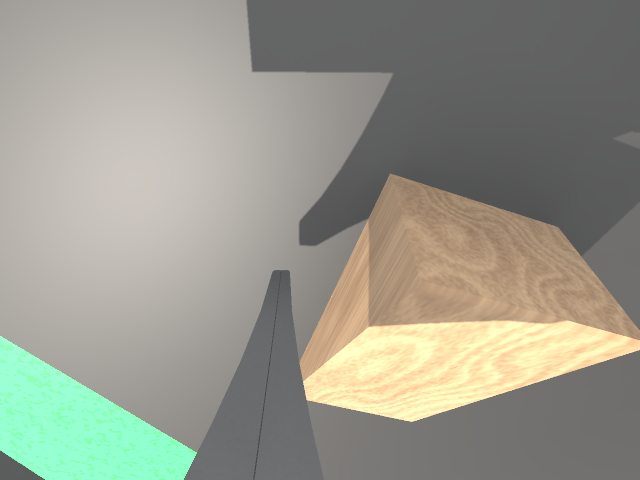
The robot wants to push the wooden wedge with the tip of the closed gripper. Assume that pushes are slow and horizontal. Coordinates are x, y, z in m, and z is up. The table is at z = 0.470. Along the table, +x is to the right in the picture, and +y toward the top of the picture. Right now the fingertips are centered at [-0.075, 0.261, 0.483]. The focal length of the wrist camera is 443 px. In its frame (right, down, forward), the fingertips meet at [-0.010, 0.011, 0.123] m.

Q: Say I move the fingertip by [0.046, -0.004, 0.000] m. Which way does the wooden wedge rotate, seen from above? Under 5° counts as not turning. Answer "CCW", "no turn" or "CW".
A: CW

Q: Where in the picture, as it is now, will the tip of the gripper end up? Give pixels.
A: [445, 289]

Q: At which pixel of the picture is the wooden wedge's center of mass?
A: [430, 323]
